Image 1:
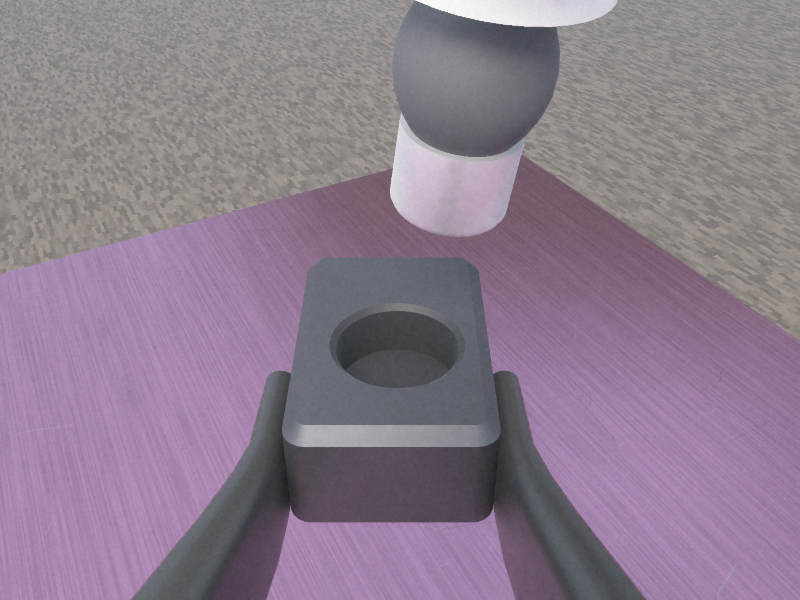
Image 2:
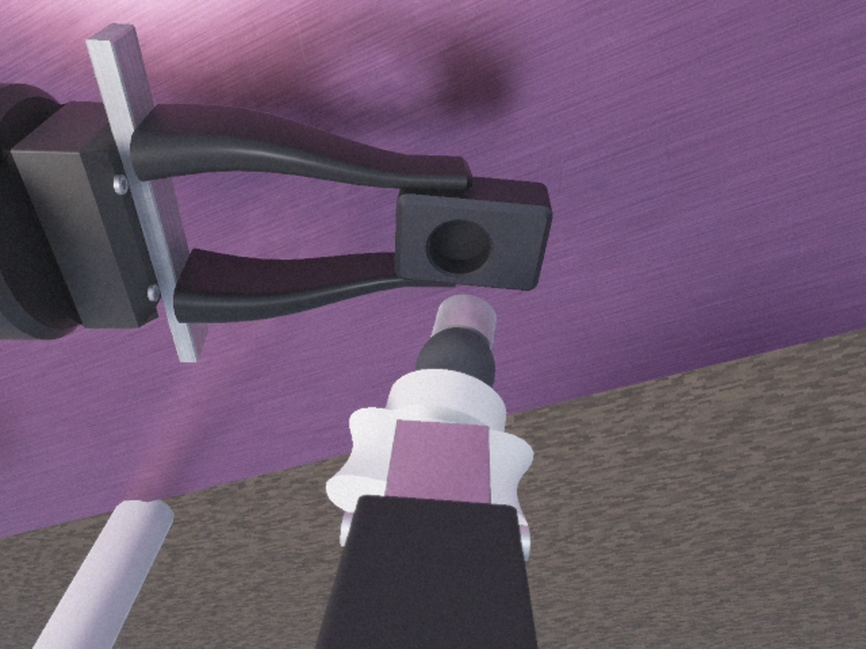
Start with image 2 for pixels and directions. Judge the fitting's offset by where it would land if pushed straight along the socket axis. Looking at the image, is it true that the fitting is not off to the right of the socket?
No

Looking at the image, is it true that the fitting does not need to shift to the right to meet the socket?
Yes

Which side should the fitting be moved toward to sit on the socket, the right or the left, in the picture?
left

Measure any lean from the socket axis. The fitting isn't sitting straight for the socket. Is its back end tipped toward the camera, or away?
Away

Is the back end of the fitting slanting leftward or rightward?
It slants leftward.

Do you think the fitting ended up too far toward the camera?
No

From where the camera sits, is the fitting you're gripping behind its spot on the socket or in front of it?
Behind

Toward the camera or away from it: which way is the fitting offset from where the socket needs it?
Away
